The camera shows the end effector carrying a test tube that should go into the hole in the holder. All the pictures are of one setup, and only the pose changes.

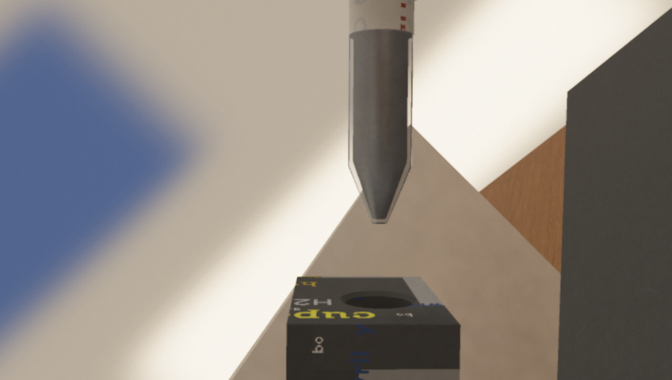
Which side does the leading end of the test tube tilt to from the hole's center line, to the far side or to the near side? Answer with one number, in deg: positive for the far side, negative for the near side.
0
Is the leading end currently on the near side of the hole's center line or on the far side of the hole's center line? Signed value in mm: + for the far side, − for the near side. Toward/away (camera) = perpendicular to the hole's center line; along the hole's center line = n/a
0.0
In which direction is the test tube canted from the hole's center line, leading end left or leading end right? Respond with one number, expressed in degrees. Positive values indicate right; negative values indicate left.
0
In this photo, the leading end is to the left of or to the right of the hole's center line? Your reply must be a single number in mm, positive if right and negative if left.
0.0
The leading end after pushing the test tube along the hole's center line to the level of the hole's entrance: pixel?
[378, 299]
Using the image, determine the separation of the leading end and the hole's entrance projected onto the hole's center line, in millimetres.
13.4

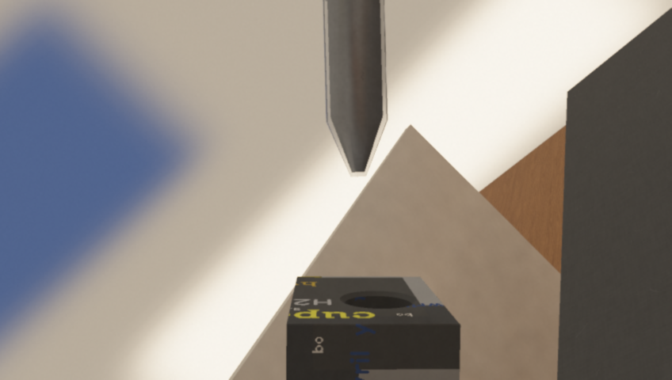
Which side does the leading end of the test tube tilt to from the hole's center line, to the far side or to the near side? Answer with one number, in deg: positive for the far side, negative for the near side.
-1
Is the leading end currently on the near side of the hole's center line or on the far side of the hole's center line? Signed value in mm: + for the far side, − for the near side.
3.3
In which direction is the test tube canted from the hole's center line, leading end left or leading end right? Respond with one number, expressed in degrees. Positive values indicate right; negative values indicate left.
2
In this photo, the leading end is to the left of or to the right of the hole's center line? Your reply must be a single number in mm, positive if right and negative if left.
-3.7
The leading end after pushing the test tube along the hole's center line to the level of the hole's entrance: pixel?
[357, 294]
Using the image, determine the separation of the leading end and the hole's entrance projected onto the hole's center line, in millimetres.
21.4

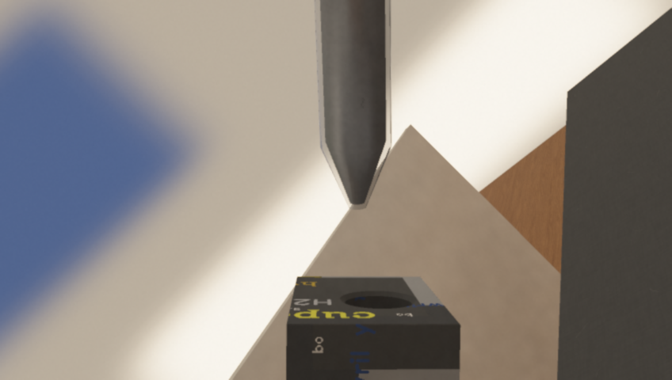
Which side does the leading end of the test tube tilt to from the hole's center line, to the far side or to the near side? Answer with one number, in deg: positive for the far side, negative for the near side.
13
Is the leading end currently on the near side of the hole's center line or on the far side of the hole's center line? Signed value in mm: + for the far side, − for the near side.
-9.4
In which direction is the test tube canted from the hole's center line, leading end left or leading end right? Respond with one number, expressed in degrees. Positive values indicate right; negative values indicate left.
2
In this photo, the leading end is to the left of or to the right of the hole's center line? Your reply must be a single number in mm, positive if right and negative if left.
-3.6
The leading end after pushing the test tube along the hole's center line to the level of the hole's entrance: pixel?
[356, 312]
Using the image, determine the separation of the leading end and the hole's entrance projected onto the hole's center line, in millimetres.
16.9

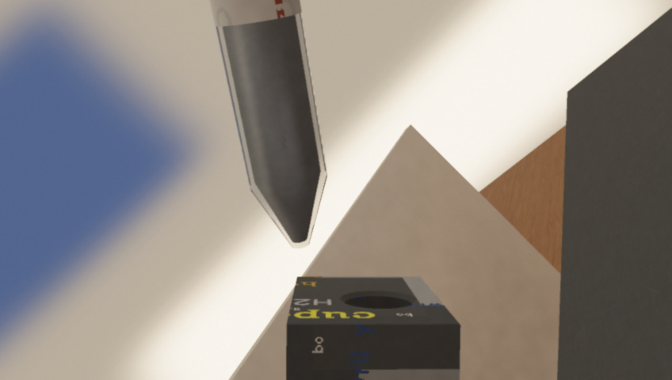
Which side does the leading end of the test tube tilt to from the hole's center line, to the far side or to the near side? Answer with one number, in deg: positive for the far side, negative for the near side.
18
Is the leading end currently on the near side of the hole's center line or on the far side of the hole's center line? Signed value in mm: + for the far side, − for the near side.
-16.8
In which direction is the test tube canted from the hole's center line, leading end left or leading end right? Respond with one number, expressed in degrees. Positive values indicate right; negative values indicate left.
8
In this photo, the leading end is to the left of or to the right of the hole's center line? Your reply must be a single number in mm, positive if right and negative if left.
-12.5
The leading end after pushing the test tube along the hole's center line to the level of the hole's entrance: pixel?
[300, 324]
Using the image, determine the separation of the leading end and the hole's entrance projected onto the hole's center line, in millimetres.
12.0

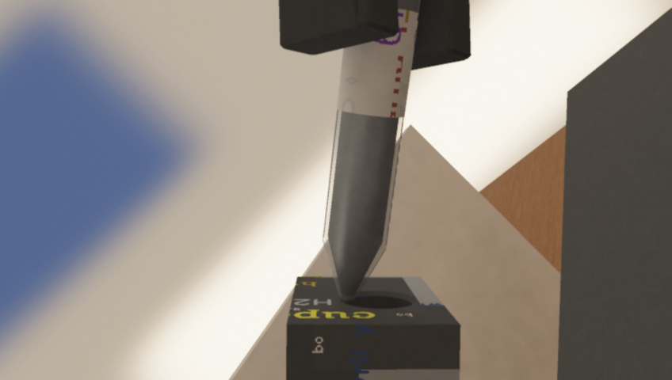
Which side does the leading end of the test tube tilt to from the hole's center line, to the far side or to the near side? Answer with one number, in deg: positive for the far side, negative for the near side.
9
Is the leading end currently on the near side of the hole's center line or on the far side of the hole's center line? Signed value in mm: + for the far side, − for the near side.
-1.1
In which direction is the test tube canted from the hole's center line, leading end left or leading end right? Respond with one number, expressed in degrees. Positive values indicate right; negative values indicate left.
-6
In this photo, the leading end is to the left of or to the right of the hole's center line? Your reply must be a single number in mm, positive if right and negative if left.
-5.3
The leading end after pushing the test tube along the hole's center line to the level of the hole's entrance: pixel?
[347, 300]
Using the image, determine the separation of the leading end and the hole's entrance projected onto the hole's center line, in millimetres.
0.4

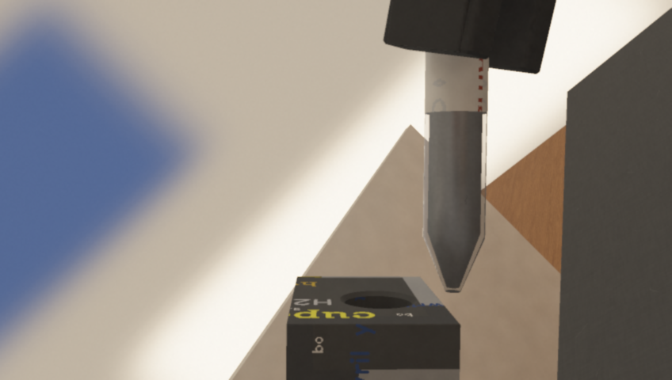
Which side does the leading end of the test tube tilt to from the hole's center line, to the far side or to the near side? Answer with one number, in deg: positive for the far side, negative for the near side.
0
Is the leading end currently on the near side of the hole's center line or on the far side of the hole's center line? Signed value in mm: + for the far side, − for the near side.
5.8
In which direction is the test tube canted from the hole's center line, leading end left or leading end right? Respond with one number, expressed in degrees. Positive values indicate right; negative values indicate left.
0
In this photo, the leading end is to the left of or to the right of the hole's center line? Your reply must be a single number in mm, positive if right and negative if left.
13.2
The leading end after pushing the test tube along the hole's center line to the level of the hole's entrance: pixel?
[452, 294]
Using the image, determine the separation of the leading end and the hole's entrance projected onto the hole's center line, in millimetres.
0.6

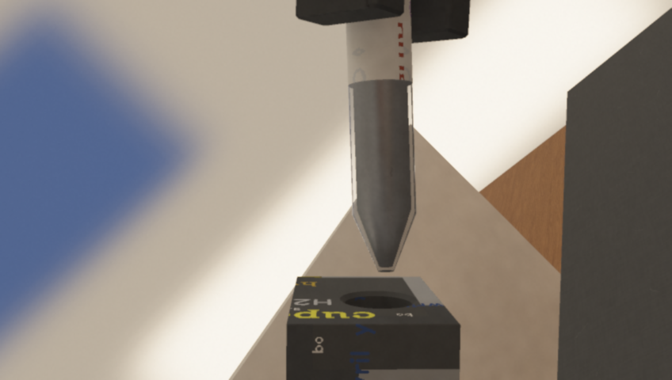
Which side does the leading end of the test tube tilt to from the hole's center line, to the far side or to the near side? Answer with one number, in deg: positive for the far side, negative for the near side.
-2
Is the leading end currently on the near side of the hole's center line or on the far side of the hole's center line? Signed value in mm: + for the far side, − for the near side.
-0.9
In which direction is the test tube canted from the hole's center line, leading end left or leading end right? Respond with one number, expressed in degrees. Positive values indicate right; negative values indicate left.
2
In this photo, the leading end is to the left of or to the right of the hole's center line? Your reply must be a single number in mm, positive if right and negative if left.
1.3
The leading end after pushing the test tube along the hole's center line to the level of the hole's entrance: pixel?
[385, 300]
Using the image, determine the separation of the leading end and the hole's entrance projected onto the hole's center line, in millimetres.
5.2

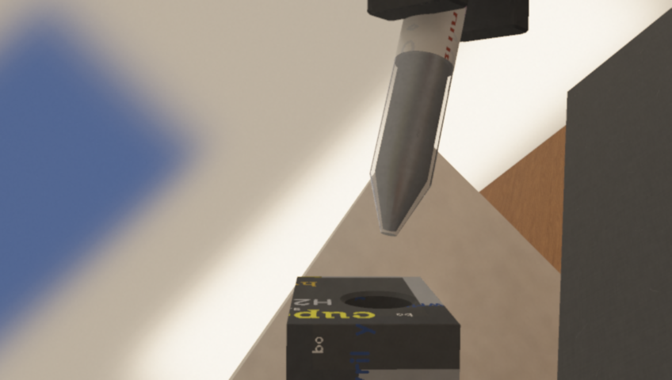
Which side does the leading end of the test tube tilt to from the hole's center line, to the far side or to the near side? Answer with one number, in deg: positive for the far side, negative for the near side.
-18
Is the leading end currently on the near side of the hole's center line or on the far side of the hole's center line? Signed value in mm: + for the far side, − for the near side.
-1.2
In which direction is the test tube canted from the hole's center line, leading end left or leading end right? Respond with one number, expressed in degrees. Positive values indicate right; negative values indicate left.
-11
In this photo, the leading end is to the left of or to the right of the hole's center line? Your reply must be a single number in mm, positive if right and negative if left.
1.7
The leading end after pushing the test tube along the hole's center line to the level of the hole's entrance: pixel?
[387, 301]
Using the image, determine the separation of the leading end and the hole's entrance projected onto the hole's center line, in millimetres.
11.6
